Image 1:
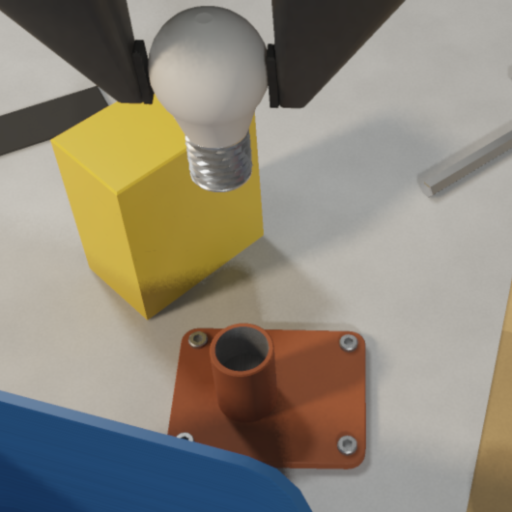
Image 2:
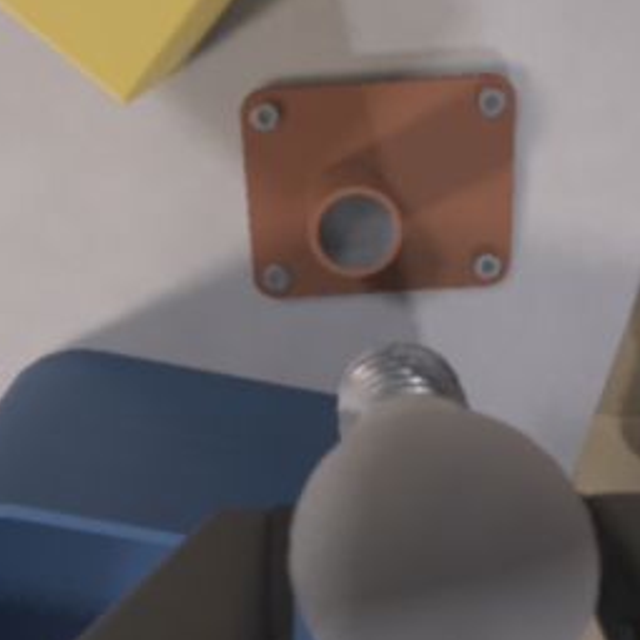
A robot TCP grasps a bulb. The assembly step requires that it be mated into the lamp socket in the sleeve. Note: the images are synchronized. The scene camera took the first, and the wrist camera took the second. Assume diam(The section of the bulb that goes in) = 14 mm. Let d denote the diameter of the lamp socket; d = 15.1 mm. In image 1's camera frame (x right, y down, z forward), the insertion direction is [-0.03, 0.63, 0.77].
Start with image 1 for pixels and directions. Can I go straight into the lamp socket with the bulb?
Yes. It's lined up and straight, so push it straight in.
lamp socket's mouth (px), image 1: (241, 348)
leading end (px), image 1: (221, 171)
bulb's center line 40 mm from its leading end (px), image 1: (204, 23)
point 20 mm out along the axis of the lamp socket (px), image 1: (236, 306)
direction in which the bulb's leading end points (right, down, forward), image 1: [-0.03, 0.63, 0.77]
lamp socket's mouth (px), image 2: (356, 232)
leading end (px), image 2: (398, 394)
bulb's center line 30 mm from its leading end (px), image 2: (440, 561)
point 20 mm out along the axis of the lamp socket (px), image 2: (364, 263)
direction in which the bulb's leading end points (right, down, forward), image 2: [0.02, -0.36, 0.93]
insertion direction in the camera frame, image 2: [0.02, -0.36, 0.93]
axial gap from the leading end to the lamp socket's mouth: 70.3 mm
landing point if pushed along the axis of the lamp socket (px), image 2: (357, 231)
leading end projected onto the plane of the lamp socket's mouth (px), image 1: (242, 348)
